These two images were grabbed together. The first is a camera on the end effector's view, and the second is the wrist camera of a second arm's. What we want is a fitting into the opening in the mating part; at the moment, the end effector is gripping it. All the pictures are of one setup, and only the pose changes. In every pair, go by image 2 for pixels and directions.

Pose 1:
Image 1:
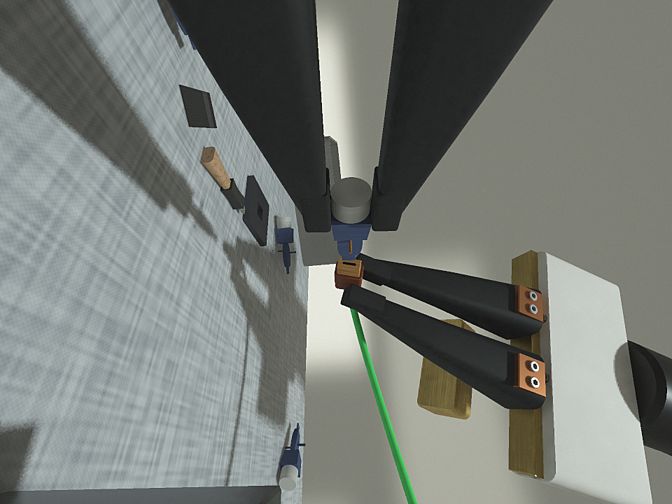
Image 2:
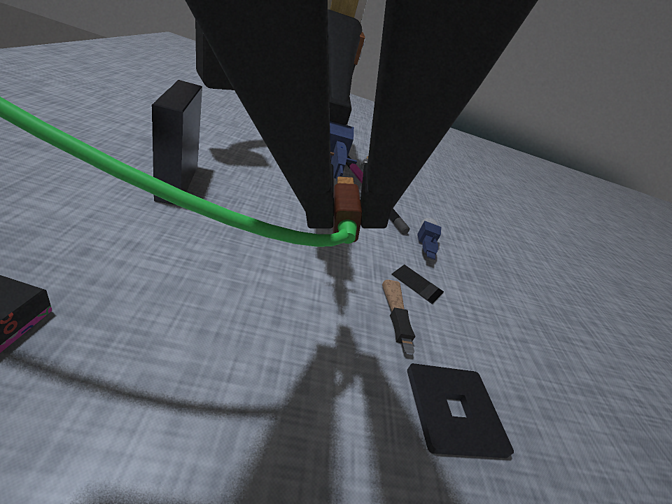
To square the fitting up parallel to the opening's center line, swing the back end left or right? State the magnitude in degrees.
0°

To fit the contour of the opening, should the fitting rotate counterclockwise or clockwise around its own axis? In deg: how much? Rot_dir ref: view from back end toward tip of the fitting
12° clockwise

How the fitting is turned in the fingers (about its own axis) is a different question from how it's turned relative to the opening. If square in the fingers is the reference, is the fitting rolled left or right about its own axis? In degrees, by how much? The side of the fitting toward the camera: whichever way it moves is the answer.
1° right

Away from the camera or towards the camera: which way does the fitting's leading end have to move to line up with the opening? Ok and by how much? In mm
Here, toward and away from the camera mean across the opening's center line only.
0 mm

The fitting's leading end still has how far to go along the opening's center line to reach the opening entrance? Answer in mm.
7 mm

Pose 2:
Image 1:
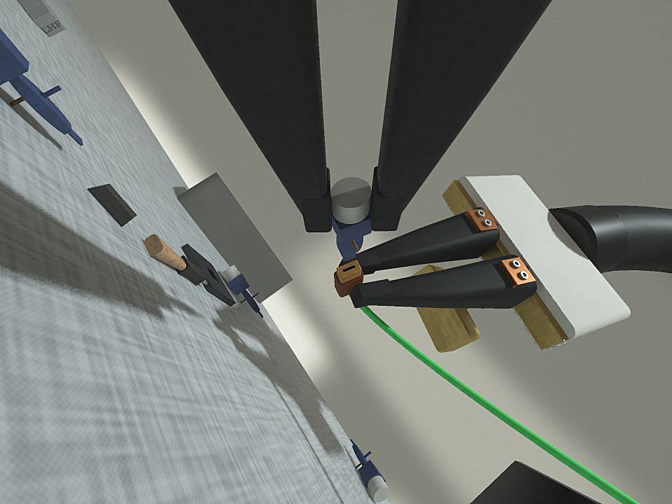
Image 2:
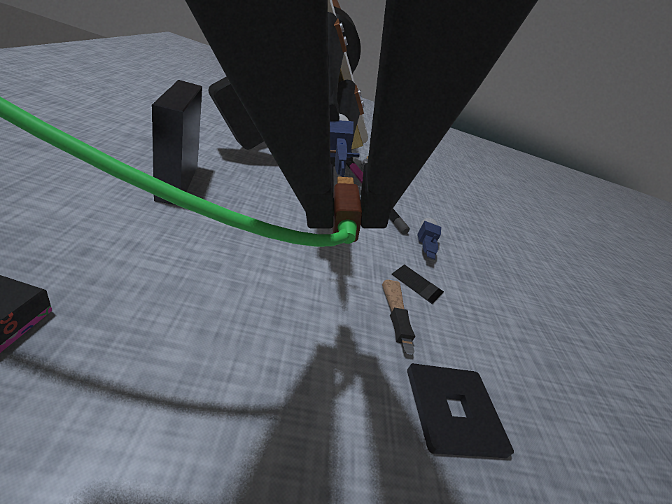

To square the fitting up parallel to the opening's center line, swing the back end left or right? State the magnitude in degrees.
0°

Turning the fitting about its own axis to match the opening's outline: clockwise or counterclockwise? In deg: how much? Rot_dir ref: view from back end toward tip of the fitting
0°

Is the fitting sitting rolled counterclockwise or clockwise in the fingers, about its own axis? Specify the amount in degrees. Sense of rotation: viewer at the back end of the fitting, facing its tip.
23° counterclockwise

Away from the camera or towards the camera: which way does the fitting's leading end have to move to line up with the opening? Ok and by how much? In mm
0 mm

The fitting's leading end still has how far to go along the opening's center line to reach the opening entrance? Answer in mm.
11 mm
